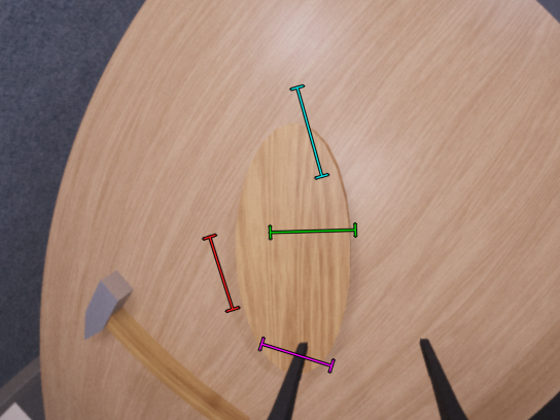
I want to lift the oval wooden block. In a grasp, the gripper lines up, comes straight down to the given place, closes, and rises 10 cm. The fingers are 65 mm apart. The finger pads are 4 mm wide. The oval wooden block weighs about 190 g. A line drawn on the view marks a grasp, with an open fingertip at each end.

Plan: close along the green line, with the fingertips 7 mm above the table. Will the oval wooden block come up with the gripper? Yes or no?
No
